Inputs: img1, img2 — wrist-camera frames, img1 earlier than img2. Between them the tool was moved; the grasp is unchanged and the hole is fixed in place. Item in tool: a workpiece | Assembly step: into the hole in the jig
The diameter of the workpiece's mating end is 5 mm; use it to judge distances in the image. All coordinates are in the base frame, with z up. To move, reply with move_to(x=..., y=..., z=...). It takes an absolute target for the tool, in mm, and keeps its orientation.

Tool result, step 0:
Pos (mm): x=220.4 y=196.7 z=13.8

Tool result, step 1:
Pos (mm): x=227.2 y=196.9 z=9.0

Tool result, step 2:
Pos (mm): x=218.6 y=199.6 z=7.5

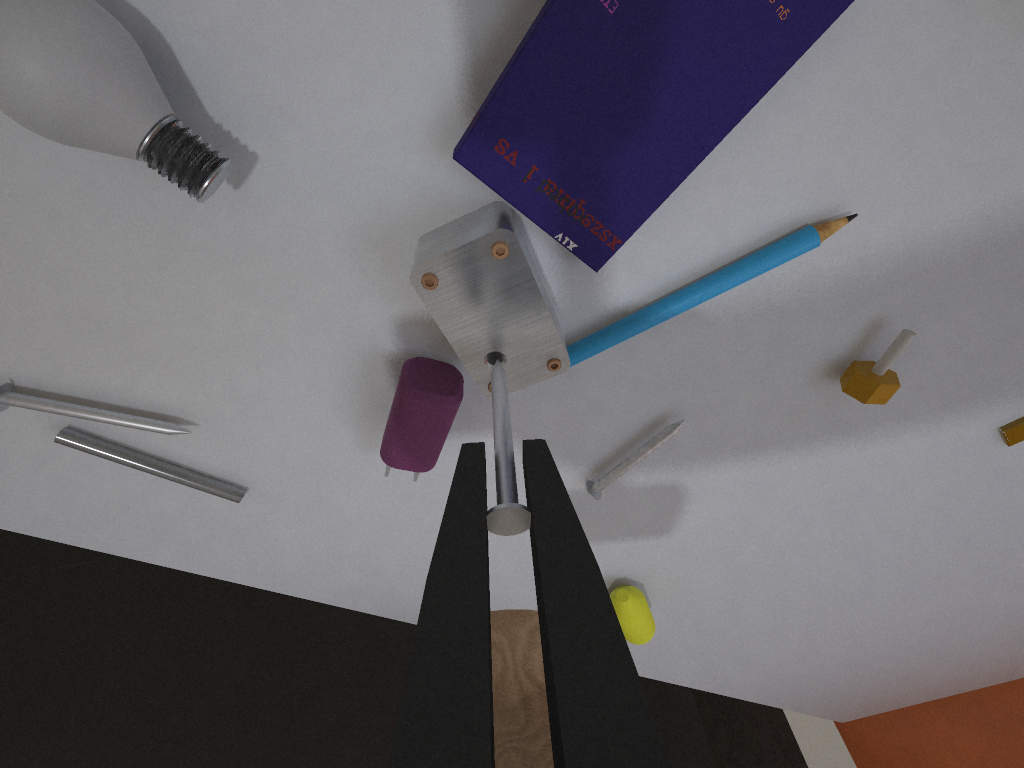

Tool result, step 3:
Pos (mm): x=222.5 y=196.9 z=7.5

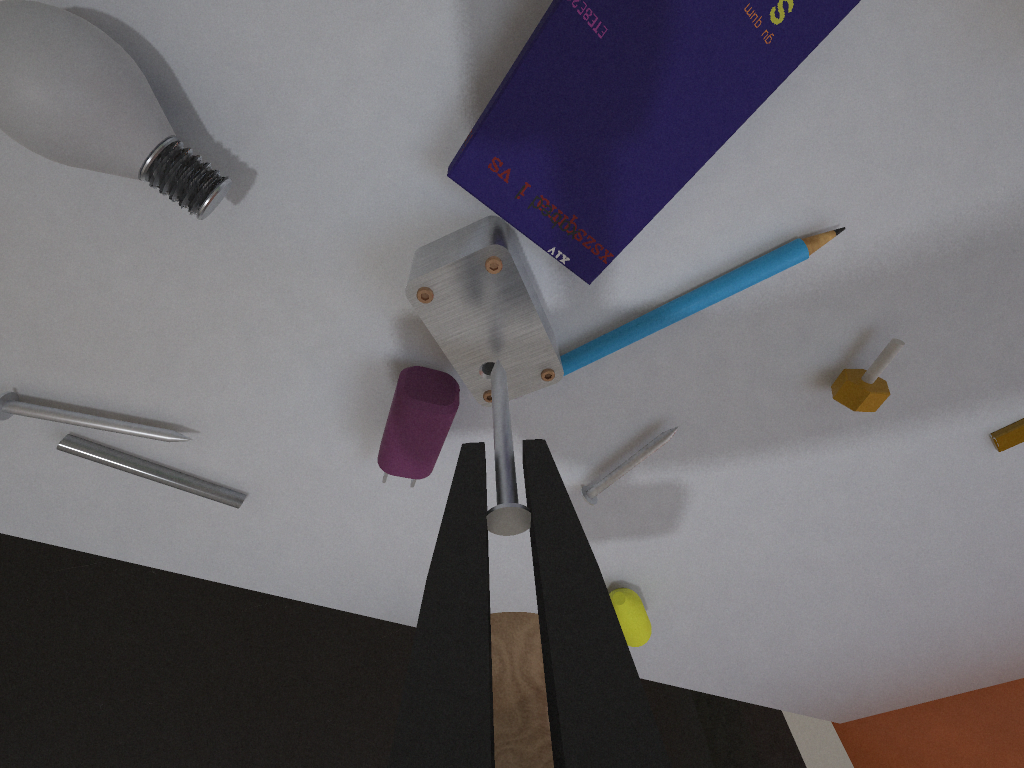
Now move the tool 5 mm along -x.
move_to(x=217.5, y=196.9, z=7.5)

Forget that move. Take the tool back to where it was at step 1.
move_to(x=227.2, y=196.9, z=9.0)
